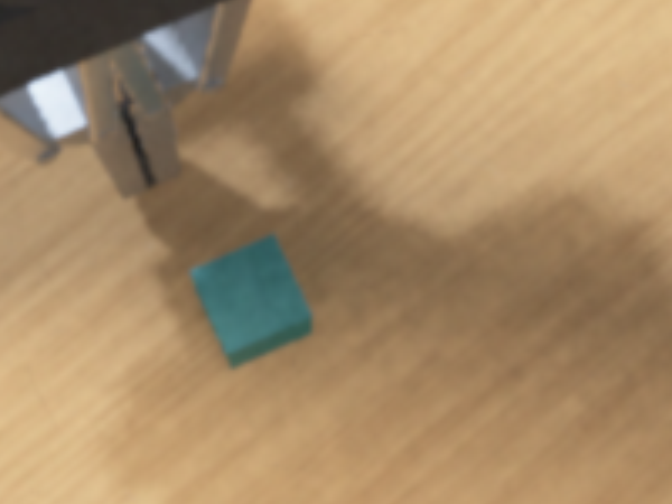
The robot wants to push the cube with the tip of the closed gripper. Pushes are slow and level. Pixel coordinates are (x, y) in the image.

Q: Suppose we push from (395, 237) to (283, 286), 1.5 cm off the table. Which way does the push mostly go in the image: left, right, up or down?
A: left

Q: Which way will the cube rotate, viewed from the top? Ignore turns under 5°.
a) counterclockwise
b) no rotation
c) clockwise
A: b
